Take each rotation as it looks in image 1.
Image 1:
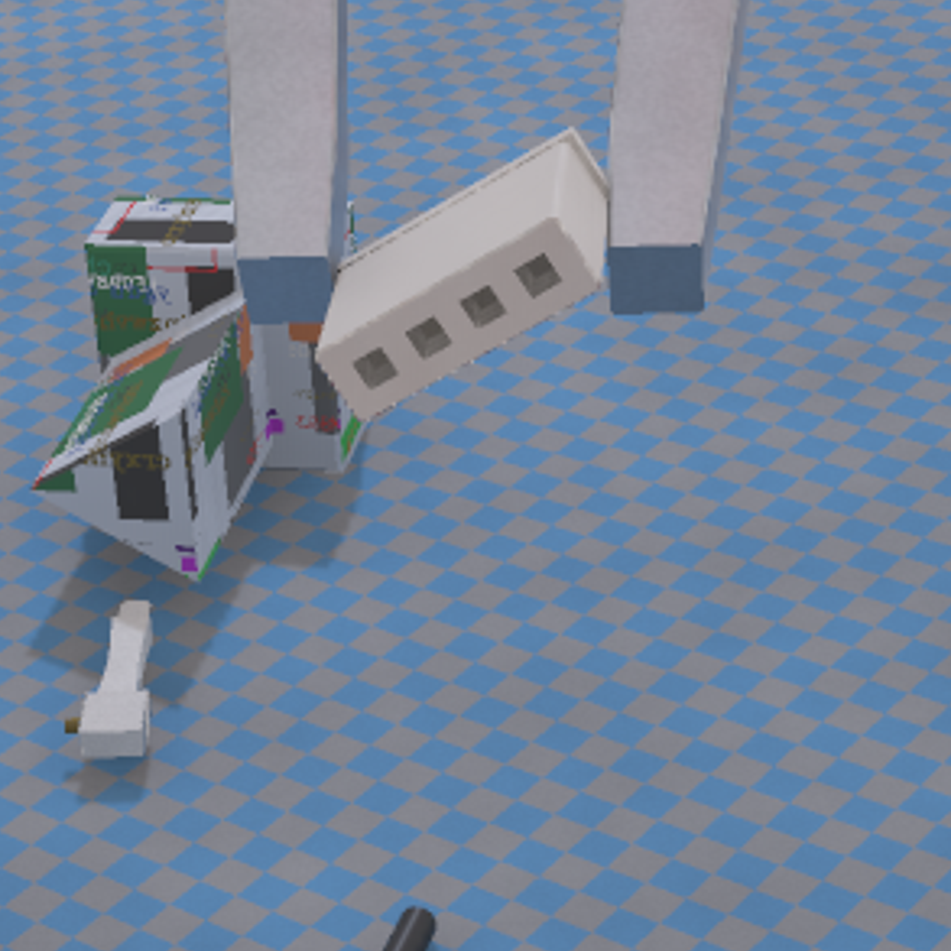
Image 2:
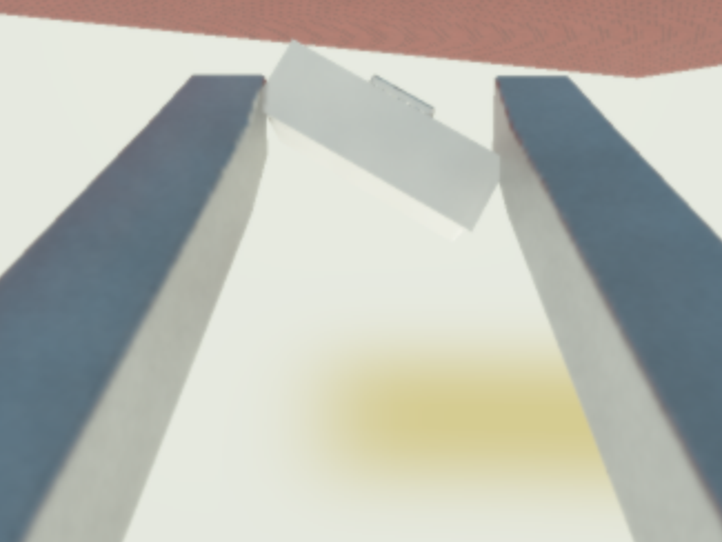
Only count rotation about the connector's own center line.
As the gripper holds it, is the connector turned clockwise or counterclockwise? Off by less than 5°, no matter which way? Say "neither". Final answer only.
counterclockwise

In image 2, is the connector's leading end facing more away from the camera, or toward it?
away

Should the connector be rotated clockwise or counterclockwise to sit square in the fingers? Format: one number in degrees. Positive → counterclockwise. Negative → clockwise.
-30
